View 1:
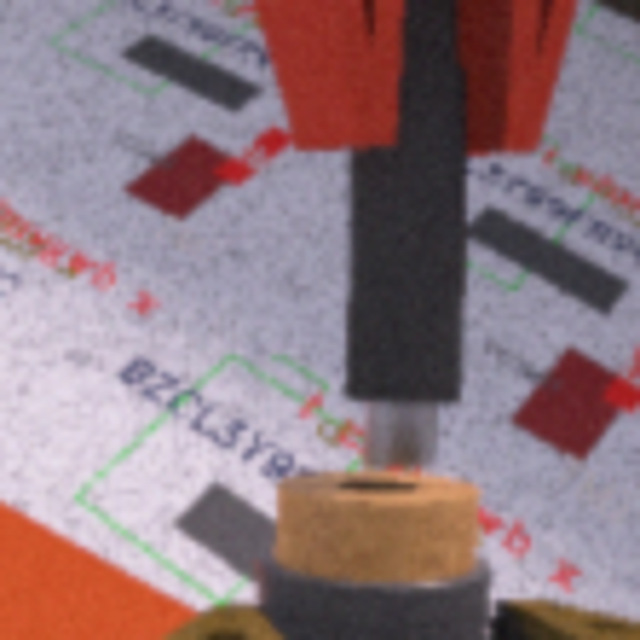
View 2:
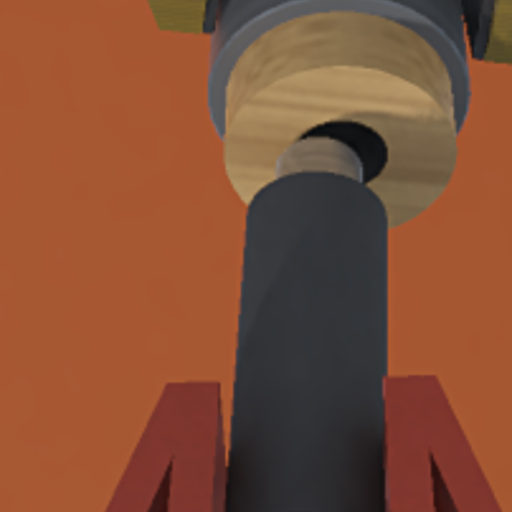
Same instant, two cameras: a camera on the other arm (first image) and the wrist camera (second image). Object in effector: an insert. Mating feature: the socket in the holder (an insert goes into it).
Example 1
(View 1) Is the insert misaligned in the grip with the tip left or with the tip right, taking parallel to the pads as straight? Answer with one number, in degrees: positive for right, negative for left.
-2.2

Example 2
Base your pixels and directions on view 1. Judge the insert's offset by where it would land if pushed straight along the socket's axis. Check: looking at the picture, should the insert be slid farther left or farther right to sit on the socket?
Farther left

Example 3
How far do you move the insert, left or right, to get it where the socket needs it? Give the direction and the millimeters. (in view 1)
1.7 mm left

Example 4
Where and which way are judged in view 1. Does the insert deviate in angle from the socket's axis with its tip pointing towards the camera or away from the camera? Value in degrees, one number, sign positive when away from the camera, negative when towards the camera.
-3.1

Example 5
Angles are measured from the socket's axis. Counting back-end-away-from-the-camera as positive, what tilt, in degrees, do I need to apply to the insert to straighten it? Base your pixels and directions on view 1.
-3.1 degrees

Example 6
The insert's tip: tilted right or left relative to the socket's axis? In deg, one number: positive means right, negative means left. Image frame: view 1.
-0.9
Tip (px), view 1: (399, 465)
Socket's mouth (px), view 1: (379, 485)
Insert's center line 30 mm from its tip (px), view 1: (408, 112)
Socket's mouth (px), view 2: (340, 155)
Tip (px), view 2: (318, 166)
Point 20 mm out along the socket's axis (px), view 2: (345, 357)
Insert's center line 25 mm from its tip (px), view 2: (308, 444)
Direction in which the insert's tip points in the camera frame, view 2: [0.01, -0.67, 0.74]
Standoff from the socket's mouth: 1.8 mm
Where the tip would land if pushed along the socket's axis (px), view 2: (318, 150)
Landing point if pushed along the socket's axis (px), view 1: (398, 486)
